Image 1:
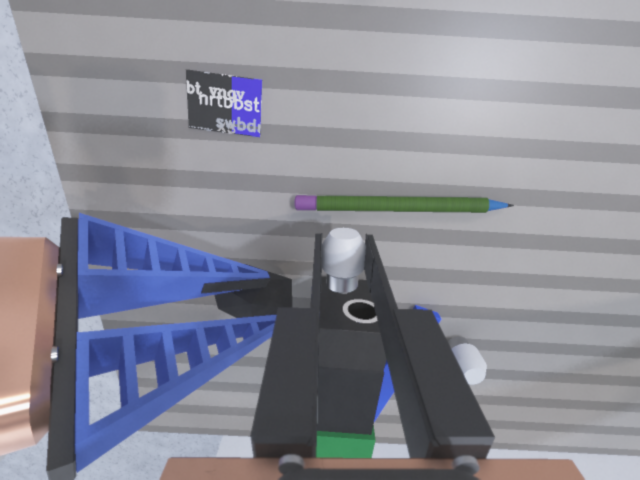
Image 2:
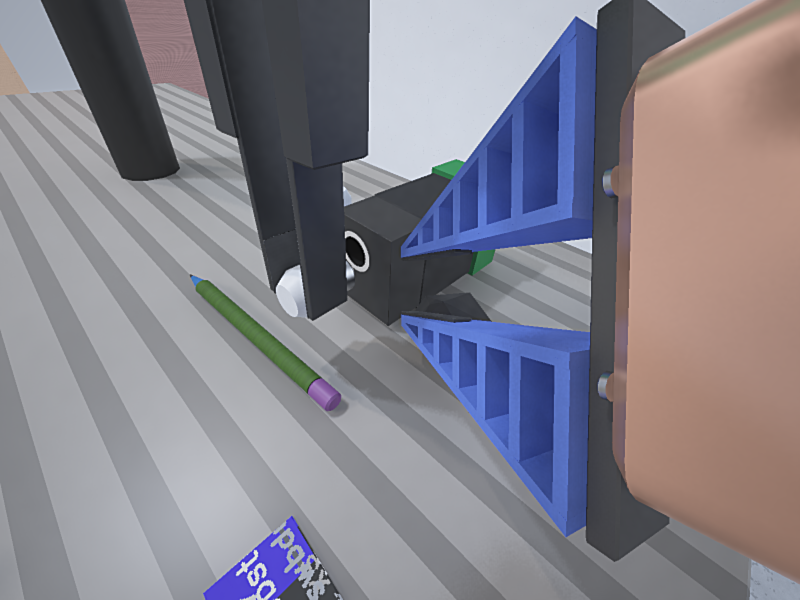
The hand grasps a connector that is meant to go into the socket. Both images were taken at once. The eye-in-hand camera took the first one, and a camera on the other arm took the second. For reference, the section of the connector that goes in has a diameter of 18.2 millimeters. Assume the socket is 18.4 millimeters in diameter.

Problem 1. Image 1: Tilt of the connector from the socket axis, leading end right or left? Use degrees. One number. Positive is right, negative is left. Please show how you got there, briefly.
Leading end at (341, 287)
30 mm back along its center line: (344, 240)
If it were straight, that would be at (347, 239)
The difference has a component of 3.2 px left
At about 1.87 px/mm, that's 3.2 / 1.87 = 1.7 mm
Its back end leans asin(1.7 / 30) = 3° that way, so its leading end points right
Final answer: 3
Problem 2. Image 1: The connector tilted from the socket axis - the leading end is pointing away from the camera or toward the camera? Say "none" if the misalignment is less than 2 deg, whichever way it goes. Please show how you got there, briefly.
Leading end at (341, 287)
30 mm back along its center line: (344, 240)
If it were straight, that would be at (347, 239)
The difference has a component of 1.3 px toward the camera
At about 0.71 px/mm, that's 1.3 / 0.71 = 1.8 mm
Its back end leans asin(1.8 / 30) = 3° that way, so its leading end points away from the camera
Final answer: away
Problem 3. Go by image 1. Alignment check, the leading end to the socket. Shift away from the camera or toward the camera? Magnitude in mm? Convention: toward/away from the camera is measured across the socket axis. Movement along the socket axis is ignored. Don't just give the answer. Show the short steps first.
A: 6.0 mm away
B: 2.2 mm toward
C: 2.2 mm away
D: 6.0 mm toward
Image 1: leading end at (341, 287), socket at (362, 310)
Image 2: leading end at (346, 270), socket at (354, 251)
Let g be the gap along the axis, d the offset away from image 1's camera, and s the offset to the right in image 1
s ≈ -13.9 mm
In image 1 it looks 10.7 mm out along the axis: 0.82 g + 0.57 d + 0.03 s = 10.7
In image 2 it looks 6.4 mm across the axis (down is positive): 0.67 d - 0.75 s = 6.4
Solving: g = 17.7 mm, d = -6.0 mm
Final answer: A
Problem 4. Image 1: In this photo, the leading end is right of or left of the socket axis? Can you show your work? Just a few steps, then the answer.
Leading end at (341, 287), socket at (362, 310)
Gap along the axis ≈ 17.5 mm
Pushed straight in, it lands at (338, 312)
Its miss has a component of 23.1 px left
Scale that way ≈ 1.66 px/mm
Offset = 23.1 / 1.66 = 13.9 mm
Final answer: left
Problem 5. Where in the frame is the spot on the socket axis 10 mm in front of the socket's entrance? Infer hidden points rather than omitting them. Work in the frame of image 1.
(364, 296)
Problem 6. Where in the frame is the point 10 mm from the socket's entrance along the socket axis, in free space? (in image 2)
(340, 258)
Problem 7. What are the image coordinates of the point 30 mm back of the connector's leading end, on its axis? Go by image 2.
(294, 297)
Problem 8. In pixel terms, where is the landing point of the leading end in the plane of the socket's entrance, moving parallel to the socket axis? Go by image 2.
(372, 257)
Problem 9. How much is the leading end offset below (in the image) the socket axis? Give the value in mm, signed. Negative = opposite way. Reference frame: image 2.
6.7
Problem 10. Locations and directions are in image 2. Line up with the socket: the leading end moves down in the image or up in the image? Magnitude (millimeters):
up, 6.7 mm
